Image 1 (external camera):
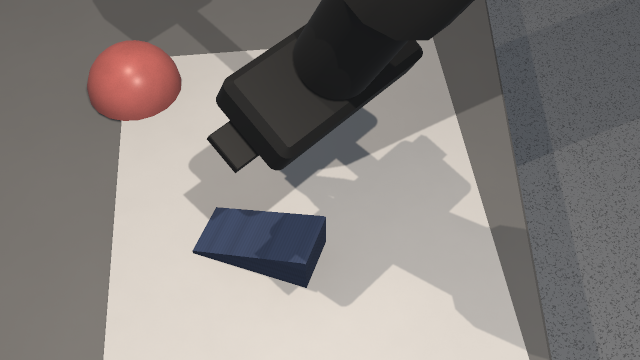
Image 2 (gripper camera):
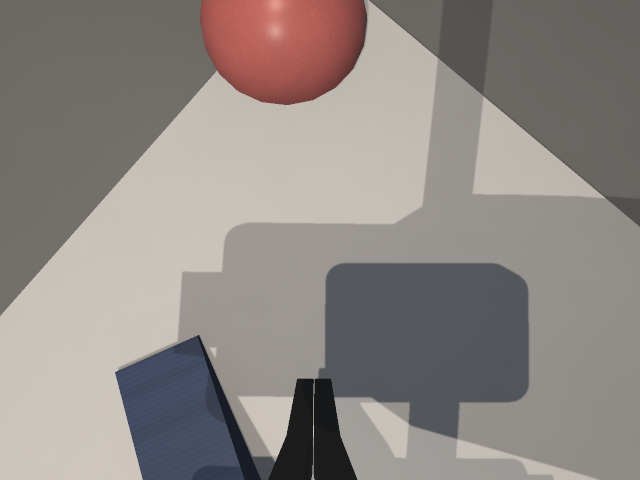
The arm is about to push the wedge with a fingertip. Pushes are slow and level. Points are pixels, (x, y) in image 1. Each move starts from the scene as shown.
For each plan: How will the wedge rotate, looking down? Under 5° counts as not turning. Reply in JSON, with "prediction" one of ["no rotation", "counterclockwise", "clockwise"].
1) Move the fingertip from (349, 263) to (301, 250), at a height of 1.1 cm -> {"prediction": "no rotation"}
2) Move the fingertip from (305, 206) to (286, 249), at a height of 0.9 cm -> {"prediction": "clockwise"}
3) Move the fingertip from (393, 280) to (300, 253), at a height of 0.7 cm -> {"prediction": "no rotation"}
